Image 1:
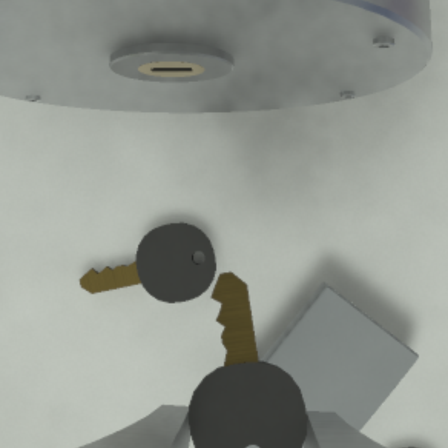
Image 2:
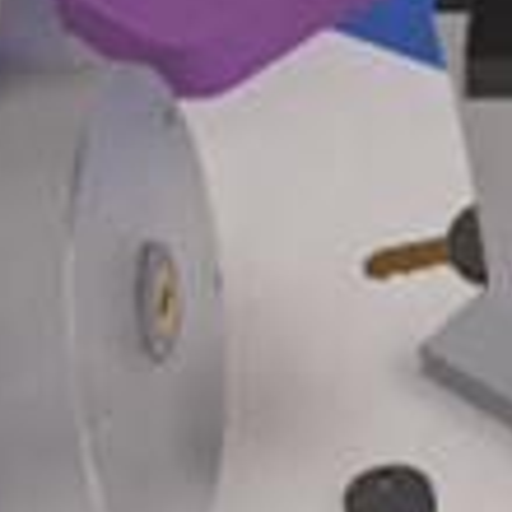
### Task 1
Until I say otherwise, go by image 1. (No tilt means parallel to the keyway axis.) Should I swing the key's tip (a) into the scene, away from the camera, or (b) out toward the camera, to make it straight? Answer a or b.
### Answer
b
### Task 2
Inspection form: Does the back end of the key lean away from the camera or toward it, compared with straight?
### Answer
The back end leans 7° toward the camera.
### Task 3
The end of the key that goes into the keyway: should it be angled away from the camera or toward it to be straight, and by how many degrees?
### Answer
Toward the camera, 7°
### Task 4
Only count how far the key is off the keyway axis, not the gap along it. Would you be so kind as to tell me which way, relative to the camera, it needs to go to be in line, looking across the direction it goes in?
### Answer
Toward the camera
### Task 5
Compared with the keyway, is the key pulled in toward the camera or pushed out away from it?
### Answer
Pushed out
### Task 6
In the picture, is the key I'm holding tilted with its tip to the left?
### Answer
Yes
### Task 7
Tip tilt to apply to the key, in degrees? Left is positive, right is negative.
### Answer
-8°
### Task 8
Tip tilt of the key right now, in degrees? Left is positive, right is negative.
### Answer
+8°
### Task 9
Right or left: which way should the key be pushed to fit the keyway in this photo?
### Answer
It should be pushed to the left.
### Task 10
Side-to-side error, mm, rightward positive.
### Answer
11.4 mm
